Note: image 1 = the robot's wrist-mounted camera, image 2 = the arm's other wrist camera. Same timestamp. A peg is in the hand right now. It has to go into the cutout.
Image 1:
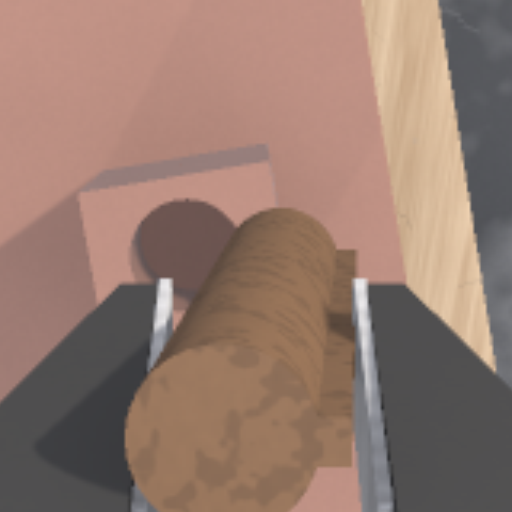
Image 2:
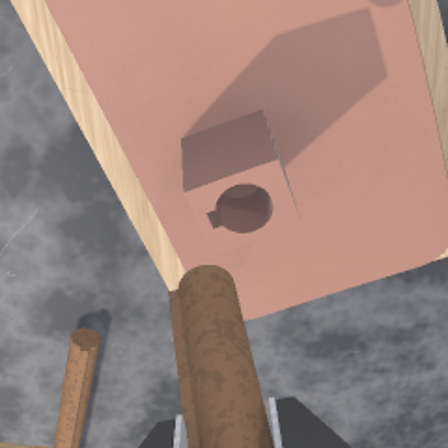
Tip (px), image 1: [281, 264]
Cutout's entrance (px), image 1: [186, 256]
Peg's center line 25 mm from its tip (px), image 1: [265, 310]
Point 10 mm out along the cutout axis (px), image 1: [182, 269]
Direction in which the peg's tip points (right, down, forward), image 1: [0.06, -0.11, 0.99]
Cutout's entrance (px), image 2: [244, 208]
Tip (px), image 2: [206, 288]
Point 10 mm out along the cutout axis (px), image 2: [249, 233]
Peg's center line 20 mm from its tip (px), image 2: [219, 359]
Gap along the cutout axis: 22.0 mm
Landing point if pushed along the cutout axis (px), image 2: [200, 226]
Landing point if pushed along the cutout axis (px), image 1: [278, 235]
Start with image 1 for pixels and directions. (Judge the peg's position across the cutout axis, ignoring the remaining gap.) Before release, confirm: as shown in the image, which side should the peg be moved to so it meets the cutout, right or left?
Left
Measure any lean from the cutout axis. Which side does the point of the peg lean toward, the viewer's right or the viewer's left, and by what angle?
The viewer's right, 3°
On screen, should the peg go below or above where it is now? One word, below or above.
below
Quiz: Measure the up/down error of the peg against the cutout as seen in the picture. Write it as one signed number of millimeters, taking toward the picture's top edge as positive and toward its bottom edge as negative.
+2.2 mm
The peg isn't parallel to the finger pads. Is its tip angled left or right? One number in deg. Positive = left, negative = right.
-3
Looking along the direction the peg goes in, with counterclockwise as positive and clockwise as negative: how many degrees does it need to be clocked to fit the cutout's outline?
10°
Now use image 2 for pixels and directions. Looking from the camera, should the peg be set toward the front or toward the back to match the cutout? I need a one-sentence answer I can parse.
It should be set toward the front.
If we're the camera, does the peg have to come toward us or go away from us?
toward us
